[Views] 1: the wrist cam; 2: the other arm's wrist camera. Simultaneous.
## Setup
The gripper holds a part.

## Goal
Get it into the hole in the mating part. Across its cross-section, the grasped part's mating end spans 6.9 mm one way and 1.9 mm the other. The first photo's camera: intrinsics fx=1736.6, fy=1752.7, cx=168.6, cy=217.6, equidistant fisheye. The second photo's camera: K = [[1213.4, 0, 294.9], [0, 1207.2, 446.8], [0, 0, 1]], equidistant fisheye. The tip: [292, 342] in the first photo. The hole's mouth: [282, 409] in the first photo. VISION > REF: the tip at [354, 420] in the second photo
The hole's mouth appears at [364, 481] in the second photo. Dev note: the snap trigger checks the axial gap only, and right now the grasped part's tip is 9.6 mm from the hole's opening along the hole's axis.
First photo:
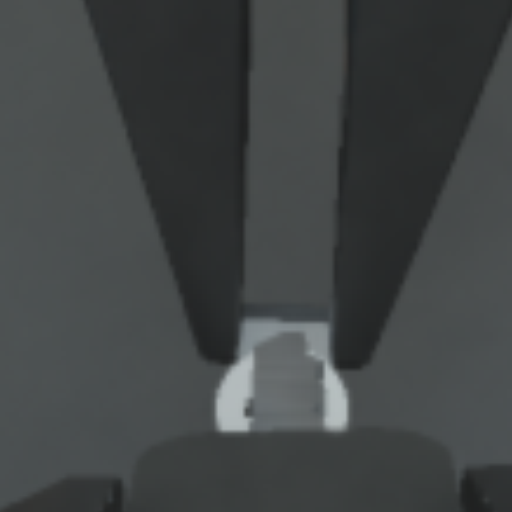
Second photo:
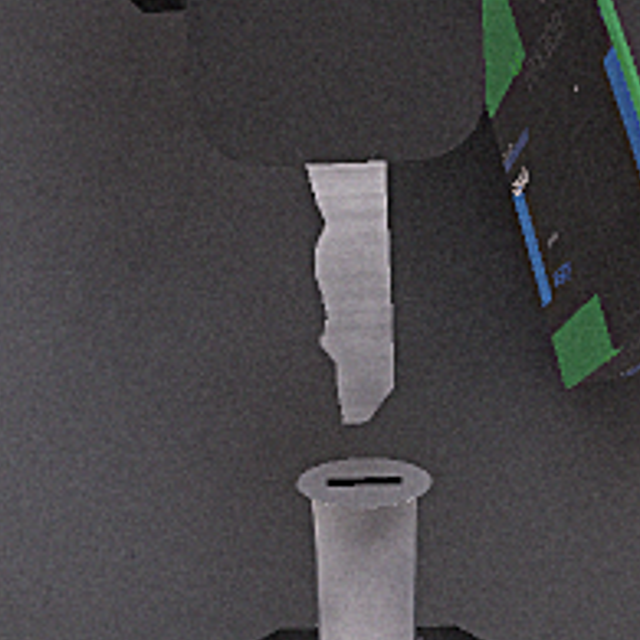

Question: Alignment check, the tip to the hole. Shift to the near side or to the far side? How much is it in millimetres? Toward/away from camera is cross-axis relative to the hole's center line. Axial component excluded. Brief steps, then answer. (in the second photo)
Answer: The second photo: tip at [354, 420], hole at [364, 481]
The first photo: tip at [292, 342], hole at [282, 409]
Let g be the gap along the axis, d the offset away from the second photo's camera, and s the offset to the right in the second photo
s ≈ -0.7 mm
In the second photo it looks 5.4 mm out along the axis: 0.93 g + 0.36 d = 5.4
In the first photo it looks -6.1 mm out along the axis: 0.32 g + 0.95 d + 0.01 s = -6.1
Solving: g = 9.5 mm, d = -9.6 mm
Final answer: far side, 9.6 mm
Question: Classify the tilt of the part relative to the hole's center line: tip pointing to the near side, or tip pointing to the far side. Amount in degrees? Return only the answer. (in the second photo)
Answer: near side, 5°
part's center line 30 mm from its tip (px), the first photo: [293, 491]
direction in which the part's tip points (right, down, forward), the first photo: [0.06, -0.31, 0.95]
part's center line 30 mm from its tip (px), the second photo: [337, 69]
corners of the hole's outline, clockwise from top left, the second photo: [327, 478], [401, 477], [401, 485], [326, 486]
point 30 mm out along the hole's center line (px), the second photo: [355, 170]
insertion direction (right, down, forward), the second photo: [0.04, 0.94, 0.34]
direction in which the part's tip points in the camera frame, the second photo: [0.06, 0.97, 0.25]
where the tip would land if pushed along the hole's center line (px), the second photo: [357, 521]
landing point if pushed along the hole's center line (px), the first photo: [293, 313]
